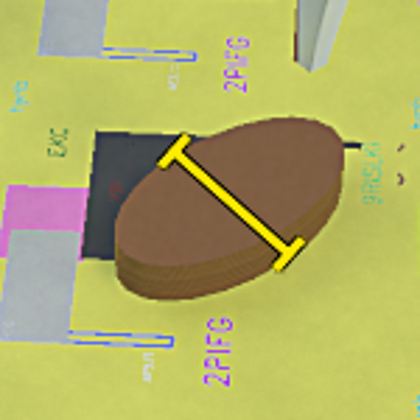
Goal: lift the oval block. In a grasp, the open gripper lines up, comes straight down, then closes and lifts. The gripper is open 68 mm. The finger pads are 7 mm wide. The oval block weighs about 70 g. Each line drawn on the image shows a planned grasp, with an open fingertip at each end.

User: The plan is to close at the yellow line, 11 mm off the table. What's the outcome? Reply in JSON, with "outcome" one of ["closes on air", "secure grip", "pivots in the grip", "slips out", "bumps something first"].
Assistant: {"outcome": "secure grip"}
